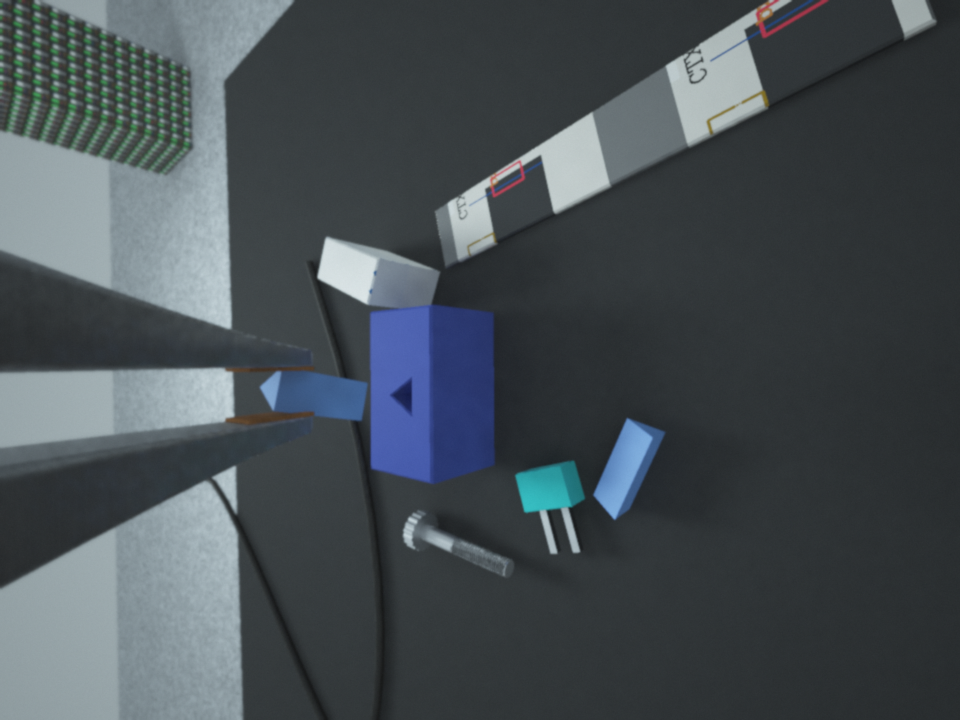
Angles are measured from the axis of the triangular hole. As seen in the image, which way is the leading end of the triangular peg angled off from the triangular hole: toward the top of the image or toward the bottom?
bottom
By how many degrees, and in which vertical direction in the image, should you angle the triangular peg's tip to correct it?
11° up
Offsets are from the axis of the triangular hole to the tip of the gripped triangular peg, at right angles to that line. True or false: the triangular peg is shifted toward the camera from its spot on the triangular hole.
True
